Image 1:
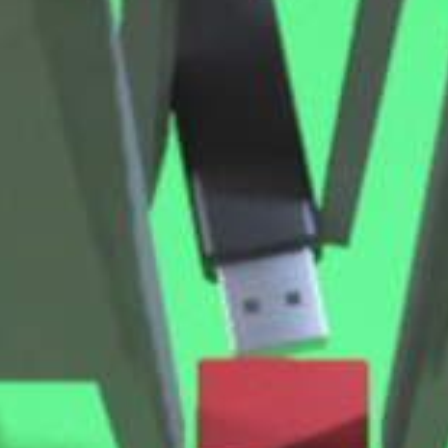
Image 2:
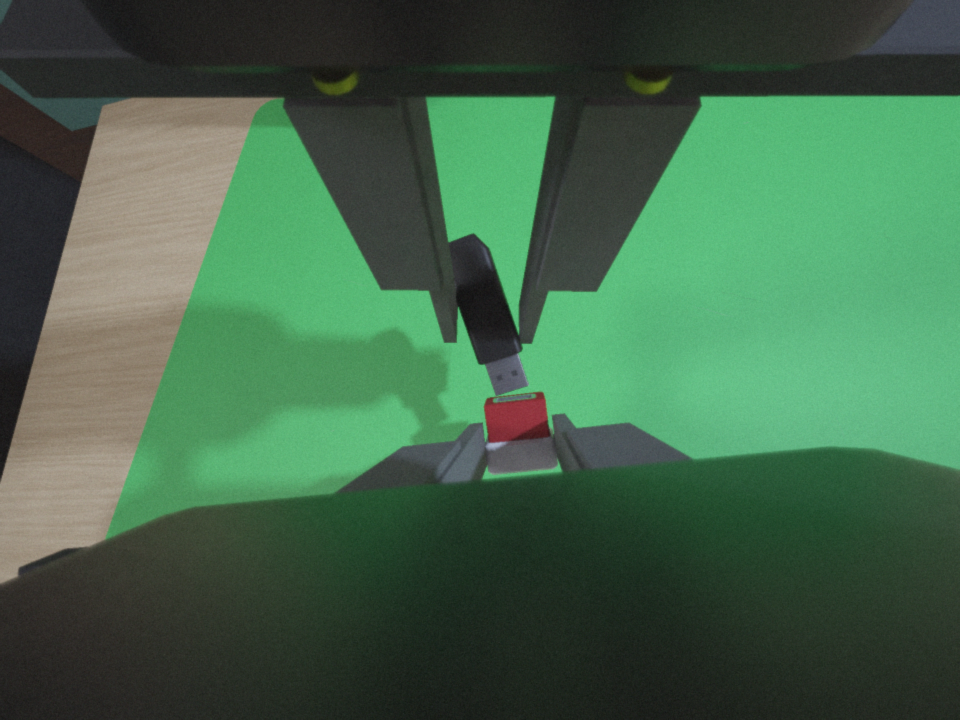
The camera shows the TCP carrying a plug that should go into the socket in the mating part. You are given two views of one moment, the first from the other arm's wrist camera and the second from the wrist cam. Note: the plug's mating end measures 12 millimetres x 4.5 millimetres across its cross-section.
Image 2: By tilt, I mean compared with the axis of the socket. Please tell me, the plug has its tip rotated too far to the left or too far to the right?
Too far to the right.
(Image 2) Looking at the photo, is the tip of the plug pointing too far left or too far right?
It's pointing too far right.
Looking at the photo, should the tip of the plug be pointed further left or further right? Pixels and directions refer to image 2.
It should be pointed further left.
